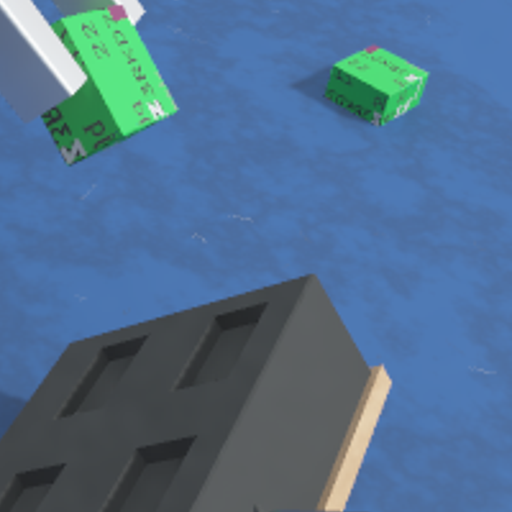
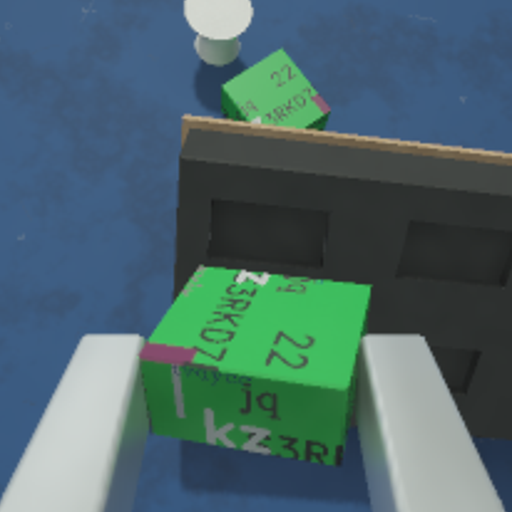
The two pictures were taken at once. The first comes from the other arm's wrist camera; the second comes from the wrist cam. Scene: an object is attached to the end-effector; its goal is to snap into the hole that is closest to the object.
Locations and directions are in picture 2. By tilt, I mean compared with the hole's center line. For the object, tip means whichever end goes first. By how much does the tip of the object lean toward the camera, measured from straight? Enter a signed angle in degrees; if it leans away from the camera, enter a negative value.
3°
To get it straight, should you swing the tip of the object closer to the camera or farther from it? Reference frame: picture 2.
farther
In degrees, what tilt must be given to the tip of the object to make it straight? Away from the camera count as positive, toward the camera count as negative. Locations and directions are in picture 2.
+3°
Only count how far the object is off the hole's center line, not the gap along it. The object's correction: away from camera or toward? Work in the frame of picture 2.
Away from the camera.
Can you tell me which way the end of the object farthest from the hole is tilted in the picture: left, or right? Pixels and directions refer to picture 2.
Left
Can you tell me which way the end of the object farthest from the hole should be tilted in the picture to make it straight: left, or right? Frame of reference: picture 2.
Right
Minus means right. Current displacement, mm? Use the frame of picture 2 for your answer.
-2 mm
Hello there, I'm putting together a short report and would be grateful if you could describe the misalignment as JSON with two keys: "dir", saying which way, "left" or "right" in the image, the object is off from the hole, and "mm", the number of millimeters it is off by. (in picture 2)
{"dir": "right", "mm": 2}
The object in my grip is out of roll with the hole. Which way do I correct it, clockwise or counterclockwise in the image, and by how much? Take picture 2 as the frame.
Clockwise, by 7°.
